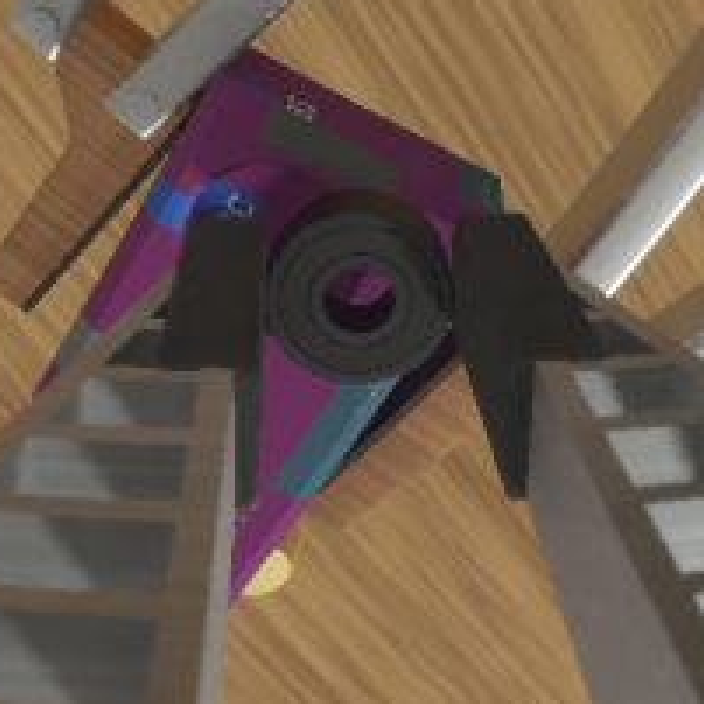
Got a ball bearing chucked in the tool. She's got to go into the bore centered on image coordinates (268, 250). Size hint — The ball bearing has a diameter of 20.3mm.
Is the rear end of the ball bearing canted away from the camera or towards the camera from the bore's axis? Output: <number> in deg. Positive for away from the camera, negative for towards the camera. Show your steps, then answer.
Leading end at [357, 273]
10 mm back along its center line: [359, 305]
If it were straight, that would be at [352, 314]
The difference has a component of 10.2 px towards the camera
At about 8.18 px/mm, that's 10.2 / 8.18 = 1.2 mm
Its rear end leans asin(1.2 / 10) = 7° that way, so its leading end points away from the camera
Final answer: -7

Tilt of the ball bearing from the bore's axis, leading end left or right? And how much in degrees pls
3° left

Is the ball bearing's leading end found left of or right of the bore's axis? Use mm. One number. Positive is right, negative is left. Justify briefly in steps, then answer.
Leading end at [357, 273], bore at [268, 250]
Gap along the axis ≈ 3.7 mm
Pushed straight in, it lands at [359, 259]
Its miss has a component of 91.6 px right
Scale that way ≈ 8.69 px/mm
Offset = 91.6 / 8.69 = 10.5 mm
Final answer: 10.5

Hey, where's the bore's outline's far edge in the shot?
[253, 324]

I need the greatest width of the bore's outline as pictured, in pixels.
178

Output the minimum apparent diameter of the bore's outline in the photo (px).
155

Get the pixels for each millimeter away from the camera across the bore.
7.6
